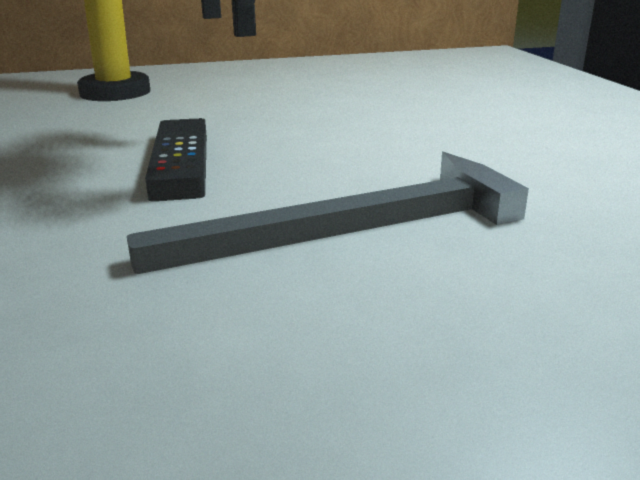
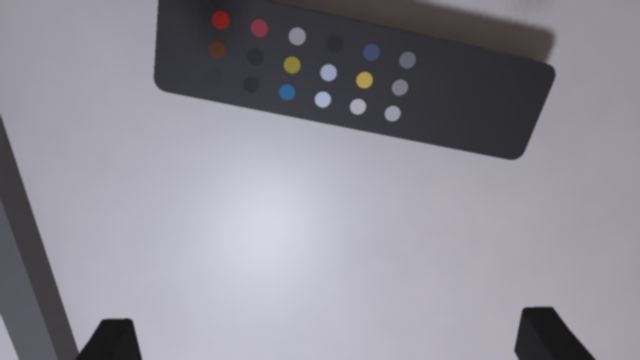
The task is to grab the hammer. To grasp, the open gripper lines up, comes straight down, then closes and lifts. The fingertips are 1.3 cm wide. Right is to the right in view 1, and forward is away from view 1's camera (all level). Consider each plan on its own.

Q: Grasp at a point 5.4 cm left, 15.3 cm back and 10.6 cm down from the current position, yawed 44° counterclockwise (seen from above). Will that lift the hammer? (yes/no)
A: no

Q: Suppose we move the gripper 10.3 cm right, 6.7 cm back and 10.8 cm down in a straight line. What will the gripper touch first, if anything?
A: The hammer

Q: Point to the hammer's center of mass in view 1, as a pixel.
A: [458, 192]

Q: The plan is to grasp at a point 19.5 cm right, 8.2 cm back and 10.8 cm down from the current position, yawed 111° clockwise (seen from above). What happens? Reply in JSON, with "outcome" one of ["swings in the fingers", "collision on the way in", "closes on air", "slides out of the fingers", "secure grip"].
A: {"outcome": "secure grip"}

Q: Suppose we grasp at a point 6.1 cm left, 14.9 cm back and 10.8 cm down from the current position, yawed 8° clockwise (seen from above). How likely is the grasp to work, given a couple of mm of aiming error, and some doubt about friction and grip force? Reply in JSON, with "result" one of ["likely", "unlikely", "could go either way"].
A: {"result": "unlikely"}

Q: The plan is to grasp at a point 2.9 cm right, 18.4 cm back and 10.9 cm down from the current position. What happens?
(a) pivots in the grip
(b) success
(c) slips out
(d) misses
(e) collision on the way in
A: a

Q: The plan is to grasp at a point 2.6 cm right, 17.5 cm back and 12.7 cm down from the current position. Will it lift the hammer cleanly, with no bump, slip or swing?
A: No.

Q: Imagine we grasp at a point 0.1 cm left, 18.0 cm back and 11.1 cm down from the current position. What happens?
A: It swings in the fingers, since they grip too far from its center of mass.
